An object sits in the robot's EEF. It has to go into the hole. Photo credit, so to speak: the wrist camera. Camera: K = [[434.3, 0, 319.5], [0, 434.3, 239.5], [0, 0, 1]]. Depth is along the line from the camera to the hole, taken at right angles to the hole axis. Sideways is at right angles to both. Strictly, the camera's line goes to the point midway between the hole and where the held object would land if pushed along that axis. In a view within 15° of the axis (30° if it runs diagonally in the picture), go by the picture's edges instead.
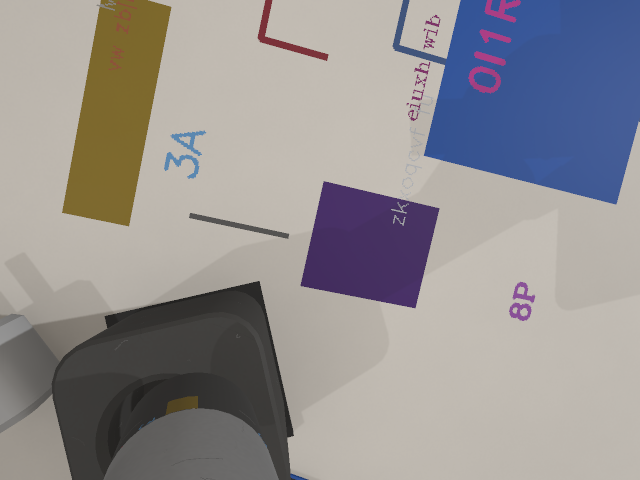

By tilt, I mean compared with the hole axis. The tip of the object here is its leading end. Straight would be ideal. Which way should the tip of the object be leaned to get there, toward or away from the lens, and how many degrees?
Toward the lens, 5°

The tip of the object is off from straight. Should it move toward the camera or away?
toward

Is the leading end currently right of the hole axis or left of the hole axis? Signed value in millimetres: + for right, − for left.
5.0

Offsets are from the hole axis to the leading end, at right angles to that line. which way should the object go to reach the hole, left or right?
left

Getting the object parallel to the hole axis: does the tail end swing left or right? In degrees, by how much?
Left, 7 deg

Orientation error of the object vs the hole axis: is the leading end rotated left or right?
Left

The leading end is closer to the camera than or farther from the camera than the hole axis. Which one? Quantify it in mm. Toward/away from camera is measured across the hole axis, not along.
Closer, 10.0 mm

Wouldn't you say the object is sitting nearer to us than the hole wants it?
Yes
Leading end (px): (192, 436)
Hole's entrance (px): (166, 440)
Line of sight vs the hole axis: 27 deg
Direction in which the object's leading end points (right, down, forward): [-0.27, 0.03, 0.96]
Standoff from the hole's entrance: 15.0 mm
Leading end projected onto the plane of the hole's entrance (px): (203, 407)
